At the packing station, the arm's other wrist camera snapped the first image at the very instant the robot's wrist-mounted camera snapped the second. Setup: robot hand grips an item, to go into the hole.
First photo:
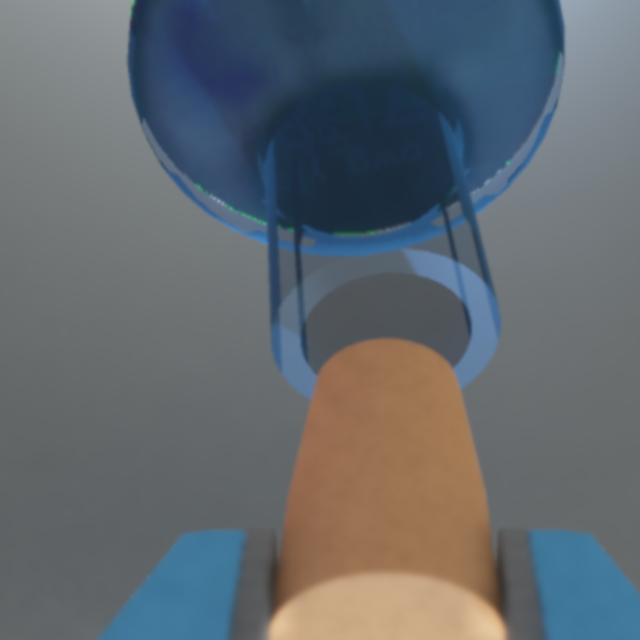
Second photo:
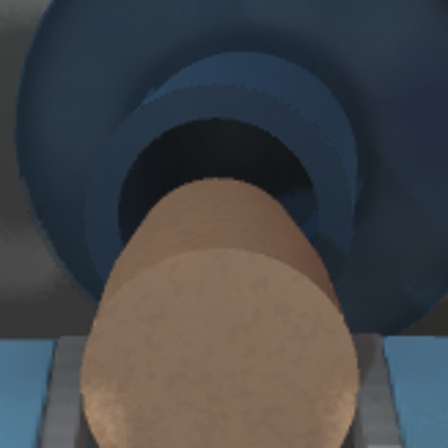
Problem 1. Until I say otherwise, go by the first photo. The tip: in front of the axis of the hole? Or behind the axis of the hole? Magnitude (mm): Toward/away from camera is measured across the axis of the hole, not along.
in front, 2 mm

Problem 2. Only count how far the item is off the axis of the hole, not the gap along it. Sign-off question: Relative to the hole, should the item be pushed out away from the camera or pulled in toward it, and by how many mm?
Out away from the camera, 2 mm

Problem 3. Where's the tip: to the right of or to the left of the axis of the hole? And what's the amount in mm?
left, 1 mm

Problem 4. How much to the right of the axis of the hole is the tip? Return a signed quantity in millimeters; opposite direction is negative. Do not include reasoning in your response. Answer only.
-1

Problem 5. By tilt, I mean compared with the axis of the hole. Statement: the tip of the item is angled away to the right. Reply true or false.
true

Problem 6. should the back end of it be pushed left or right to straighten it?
right

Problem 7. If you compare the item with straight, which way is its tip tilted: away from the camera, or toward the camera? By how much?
Away from the camera, 4 degrees

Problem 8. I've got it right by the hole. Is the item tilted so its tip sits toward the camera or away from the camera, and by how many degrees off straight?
Tip away from the camera, 4°
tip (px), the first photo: [386, 393]
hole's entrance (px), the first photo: [386, 338]
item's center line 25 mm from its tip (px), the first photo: [386, 620]
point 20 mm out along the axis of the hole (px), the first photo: [409, 498]
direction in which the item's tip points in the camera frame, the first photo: [0.00, -0.68, 0.74]
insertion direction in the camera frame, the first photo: [-0.10, -0.72, 0.69]
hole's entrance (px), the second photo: [217, 217]
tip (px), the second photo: [218, 259]
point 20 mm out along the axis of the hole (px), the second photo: [191, 271]
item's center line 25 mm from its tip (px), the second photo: [219, 369]
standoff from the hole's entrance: 9 mm
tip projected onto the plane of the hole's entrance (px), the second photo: [228, 236]
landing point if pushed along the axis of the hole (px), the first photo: [378, 326]
